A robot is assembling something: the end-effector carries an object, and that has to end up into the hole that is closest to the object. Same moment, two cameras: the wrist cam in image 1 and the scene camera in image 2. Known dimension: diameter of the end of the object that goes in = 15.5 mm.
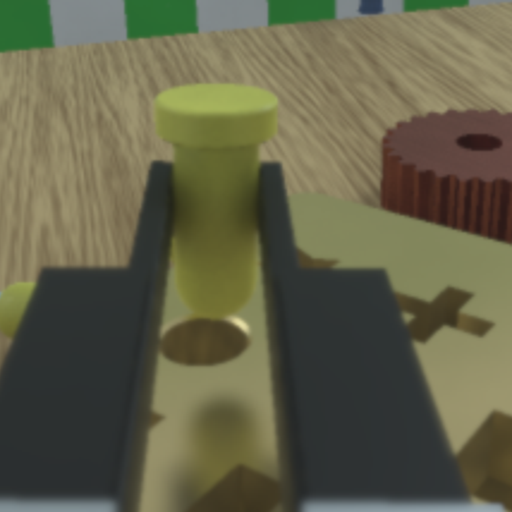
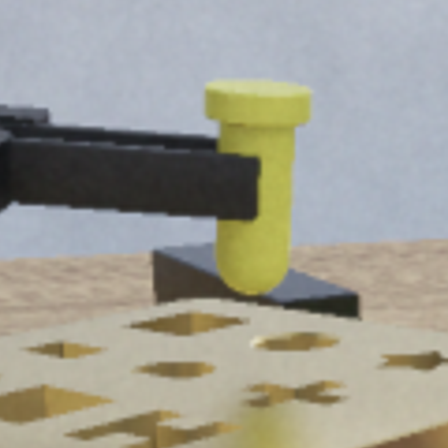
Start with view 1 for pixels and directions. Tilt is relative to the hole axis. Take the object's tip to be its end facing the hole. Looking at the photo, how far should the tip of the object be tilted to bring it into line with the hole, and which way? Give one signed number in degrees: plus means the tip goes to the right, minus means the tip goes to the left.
3°

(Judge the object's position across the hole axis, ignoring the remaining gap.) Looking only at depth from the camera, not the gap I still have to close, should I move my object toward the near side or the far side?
Toward the far side.

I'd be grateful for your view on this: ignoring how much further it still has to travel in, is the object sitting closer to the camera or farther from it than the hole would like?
closer

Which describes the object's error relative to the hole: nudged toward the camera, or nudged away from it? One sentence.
It's nudged toward the camera.

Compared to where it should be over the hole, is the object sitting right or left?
right

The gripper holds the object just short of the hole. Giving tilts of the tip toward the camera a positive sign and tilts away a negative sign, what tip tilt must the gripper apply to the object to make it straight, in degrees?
-5°
